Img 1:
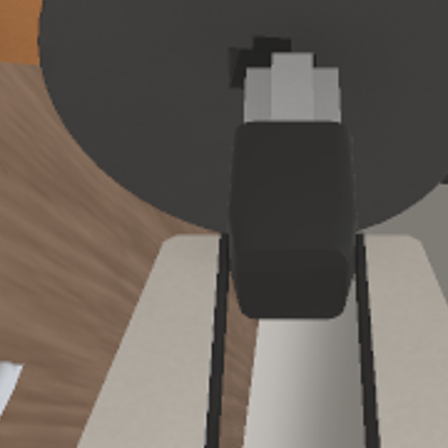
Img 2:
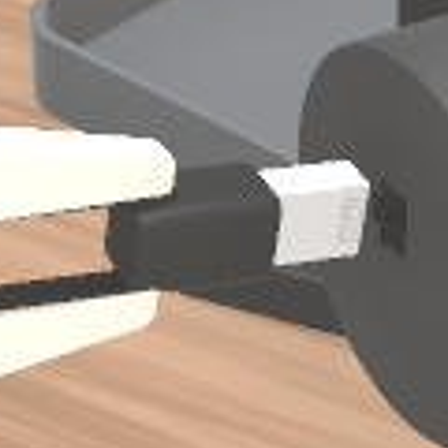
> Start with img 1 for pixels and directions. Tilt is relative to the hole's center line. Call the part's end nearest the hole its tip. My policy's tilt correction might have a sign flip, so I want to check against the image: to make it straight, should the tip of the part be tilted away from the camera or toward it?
The tip should be tilted toward the camera.
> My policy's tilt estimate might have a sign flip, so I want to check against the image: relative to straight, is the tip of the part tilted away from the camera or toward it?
The tip is tilted away from the camera.
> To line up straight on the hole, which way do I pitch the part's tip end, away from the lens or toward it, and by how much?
Toward the lens, 5°
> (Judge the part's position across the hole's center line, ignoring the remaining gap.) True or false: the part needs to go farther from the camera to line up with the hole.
True
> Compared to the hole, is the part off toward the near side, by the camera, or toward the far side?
Toward the near side, 2 mm.
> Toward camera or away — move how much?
2 mm away from the camera.
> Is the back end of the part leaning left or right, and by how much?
Right, 7°
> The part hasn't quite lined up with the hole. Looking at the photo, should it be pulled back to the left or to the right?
It should be pulled back to the left.
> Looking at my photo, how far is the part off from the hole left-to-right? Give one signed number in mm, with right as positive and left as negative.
+3 mm
